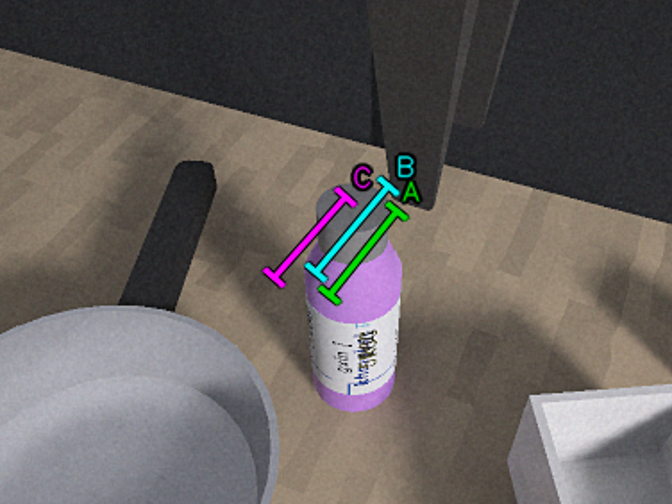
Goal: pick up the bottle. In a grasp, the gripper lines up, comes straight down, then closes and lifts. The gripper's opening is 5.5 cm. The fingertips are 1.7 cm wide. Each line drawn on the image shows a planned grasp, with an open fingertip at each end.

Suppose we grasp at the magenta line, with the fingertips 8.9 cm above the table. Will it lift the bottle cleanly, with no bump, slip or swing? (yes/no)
no
